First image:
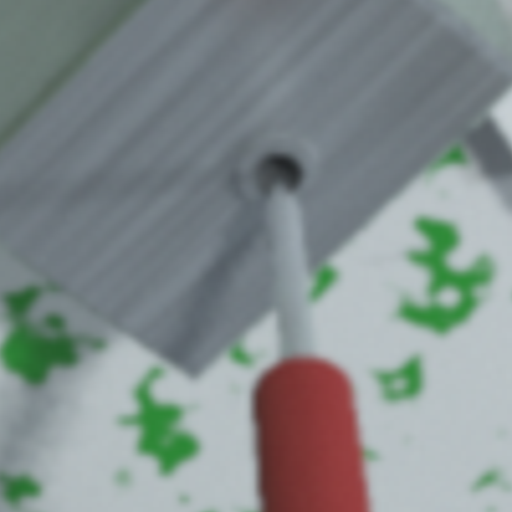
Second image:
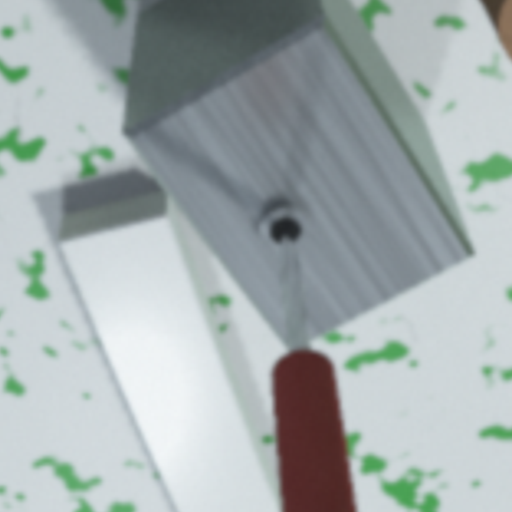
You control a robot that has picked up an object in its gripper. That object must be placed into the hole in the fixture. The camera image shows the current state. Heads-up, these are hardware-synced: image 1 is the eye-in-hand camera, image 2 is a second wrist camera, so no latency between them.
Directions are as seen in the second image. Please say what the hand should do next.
It's lined up and straight, so guide it straight in.
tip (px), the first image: x=279, y=183
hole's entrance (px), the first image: x=278, y=175
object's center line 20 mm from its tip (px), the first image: x=291, y=297
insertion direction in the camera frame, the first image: [0.00, -0.36, 0.93]
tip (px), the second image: x=285, y=236
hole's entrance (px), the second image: x=285, y=230
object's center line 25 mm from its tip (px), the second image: x=297, y=331
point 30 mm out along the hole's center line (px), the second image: x=299, y=346
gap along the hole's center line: 1.6 mm
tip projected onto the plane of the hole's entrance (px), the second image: x=285, y=230
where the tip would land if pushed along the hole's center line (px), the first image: x=278, y=174
